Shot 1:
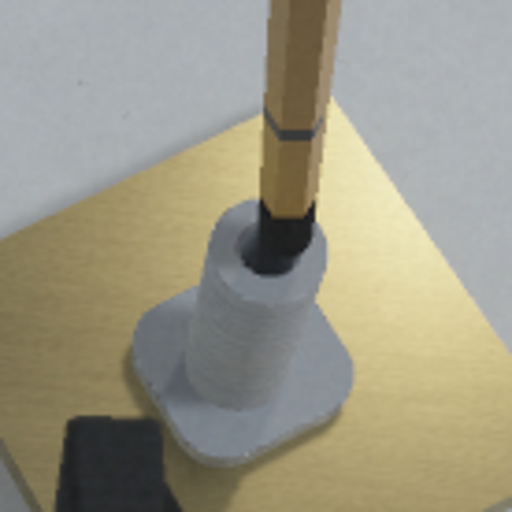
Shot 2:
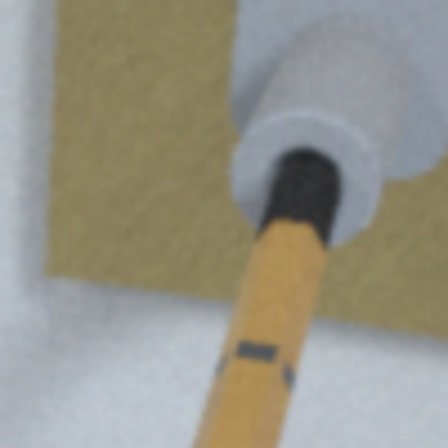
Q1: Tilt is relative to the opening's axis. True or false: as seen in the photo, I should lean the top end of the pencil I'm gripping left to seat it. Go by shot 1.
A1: False

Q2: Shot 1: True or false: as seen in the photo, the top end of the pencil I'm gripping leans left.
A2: True

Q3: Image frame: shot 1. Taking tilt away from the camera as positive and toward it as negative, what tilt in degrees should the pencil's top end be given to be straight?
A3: +6°

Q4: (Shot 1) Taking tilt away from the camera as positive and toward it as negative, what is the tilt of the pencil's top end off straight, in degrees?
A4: -6°

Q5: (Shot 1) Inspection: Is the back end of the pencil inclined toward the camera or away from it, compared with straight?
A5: The back end is inclined 6° toward the camera.

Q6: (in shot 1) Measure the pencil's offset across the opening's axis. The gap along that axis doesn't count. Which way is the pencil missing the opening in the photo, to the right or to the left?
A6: It's missing it to the right.

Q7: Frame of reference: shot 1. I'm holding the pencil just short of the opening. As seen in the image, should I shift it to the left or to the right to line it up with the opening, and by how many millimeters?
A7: To the left, 1.7 mm

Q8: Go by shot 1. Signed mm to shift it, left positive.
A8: 1.7 mm
